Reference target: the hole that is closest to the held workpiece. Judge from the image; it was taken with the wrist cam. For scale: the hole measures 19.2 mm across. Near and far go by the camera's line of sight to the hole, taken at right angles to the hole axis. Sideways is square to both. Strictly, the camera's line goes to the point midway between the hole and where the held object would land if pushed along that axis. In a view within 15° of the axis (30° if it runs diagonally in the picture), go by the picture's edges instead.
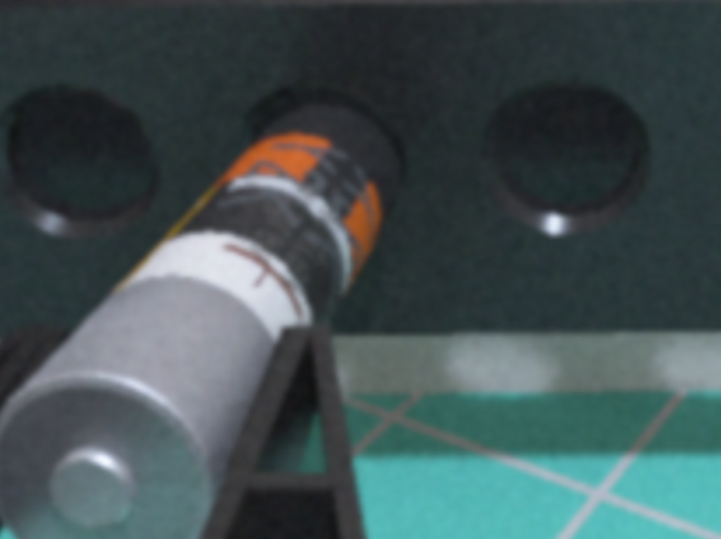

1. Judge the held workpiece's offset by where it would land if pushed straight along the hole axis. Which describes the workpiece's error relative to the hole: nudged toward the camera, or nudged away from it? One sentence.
It's nudged toward the camera.
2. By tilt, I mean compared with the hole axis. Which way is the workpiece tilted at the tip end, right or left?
Right
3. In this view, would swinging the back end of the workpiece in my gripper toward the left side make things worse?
Yes
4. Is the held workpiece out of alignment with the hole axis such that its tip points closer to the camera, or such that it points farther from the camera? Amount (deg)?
farther, 3°
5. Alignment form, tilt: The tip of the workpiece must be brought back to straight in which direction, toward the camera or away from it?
The tip must be brought back 3° toward the camera.
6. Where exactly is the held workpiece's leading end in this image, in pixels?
[328, 174]
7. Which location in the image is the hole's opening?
[320, 160]
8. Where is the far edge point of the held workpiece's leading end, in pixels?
[301, 235]
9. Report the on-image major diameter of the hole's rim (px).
148 px
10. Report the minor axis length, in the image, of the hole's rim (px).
131 px
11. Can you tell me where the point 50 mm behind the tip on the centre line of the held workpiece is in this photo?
[172, 382]
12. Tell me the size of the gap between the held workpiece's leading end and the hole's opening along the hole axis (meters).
0.008 m
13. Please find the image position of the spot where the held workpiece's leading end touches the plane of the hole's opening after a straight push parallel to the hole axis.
[340, 144]
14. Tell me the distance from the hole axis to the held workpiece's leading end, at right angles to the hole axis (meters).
0.004 m
